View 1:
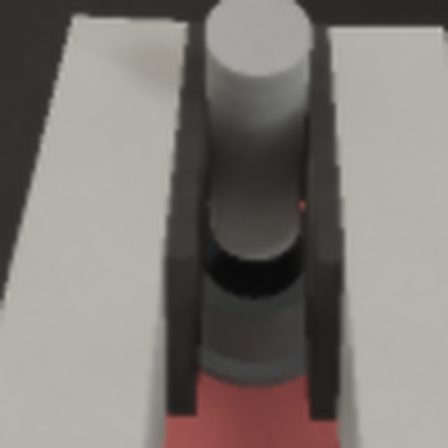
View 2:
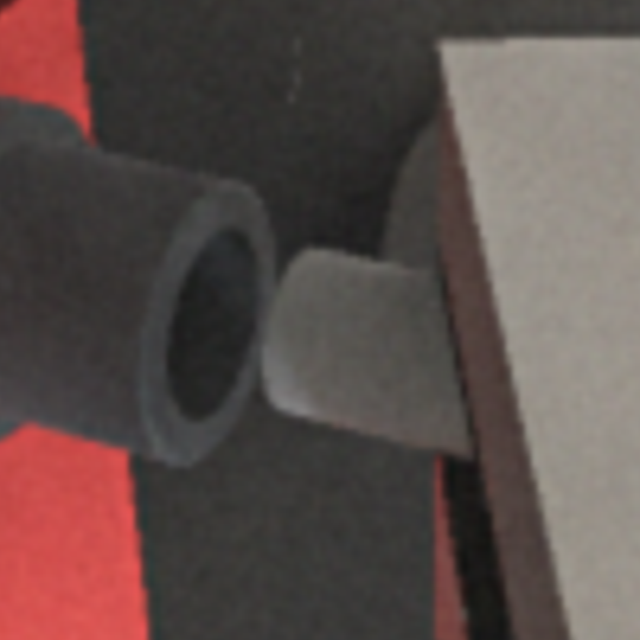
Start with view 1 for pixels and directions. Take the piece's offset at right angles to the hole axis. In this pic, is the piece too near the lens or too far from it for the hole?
Too far
